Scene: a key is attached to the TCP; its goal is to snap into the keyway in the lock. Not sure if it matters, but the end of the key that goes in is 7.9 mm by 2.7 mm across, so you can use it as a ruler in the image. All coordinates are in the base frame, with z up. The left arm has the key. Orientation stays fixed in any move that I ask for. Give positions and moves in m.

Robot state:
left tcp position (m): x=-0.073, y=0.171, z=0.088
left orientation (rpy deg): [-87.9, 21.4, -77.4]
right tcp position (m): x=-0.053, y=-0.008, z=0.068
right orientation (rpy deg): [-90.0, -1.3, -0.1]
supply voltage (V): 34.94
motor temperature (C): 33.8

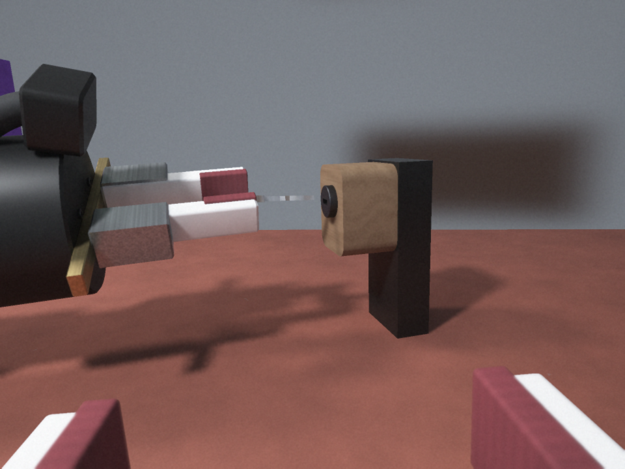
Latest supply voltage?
34.94 V
